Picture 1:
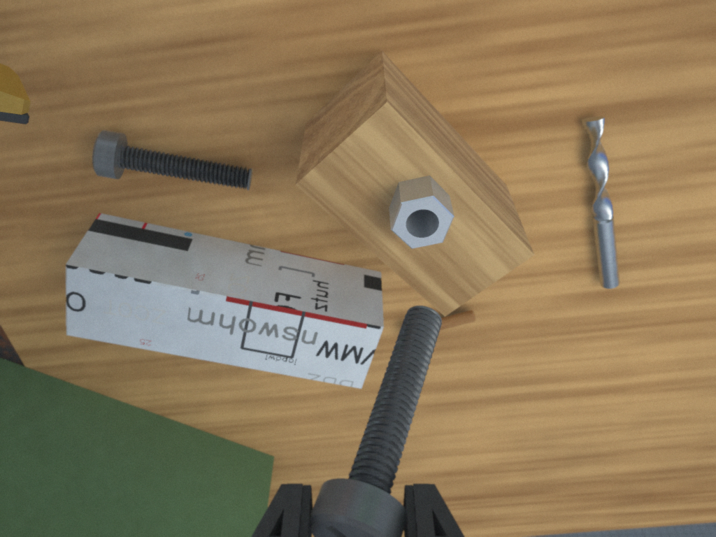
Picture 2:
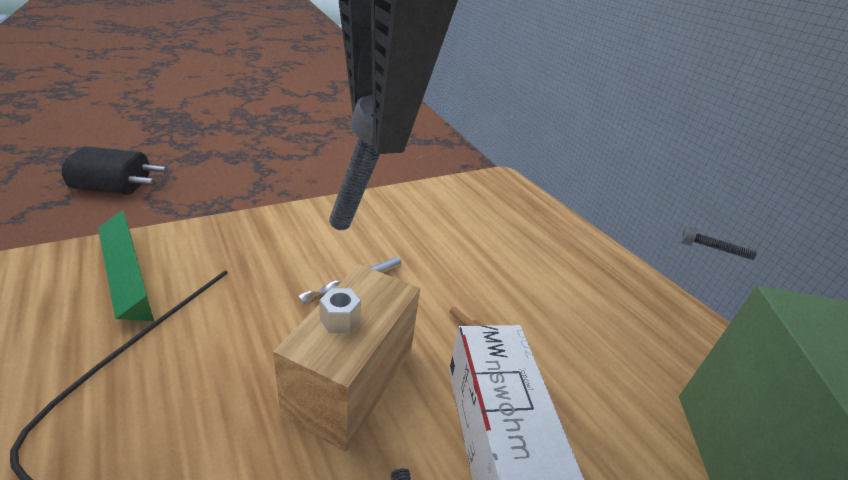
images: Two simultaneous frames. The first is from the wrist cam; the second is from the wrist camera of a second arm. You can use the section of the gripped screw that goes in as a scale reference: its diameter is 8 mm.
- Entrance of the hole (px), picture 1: [422, 223]
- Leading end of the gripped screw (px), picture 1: [424, 317]
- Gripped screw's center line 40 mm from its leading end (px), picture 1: [368, 488]
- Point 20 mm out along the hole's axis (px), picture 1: [429, 267]
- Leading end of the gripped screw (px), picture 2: [339, 222]
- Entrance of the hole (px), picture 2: [340, 299]
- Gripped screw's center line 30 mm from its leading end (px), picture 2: [363, 161]
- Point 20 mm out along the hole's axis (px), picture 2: [340, 262]
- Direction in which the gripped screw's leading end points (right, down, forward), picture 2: [-0.37, 0.61, 0.70]
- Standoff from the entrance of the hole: 40.6 mm
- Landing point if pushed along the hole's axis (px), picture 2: [338, 305]
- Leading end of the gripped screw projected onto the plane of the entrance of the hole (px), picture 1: [411, 219]
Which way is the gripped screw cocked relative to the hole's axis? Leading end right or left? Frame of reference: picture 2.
Left
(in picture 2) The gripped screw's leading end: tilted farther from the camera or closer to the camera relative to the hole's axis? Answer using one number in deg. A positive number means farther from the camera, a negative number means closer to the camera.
15
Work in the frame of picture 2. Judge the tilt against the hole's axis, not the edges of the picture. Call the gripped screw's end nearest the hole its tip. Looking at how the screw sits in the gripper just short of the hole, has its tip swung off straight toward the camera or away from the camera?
Its tip has swung 15° away from the camera.
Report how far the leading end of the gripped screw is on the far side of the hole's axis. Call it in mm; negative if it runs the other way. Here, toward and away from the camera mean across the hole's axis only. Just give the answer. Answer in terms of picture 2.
-3.2
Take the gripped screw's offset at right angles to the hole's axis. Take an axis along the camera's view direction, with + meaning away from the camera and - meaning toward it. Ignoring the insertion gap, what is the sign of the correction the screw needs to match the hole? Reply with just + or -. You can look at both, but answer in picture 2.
+
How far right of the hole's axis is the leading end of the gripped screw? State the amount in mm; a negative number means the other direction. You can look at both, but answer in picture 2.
-0.7
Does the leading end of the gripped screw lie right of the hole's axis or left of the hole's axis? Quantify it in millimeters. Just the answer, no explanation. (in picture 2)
Left, 0.7 mm
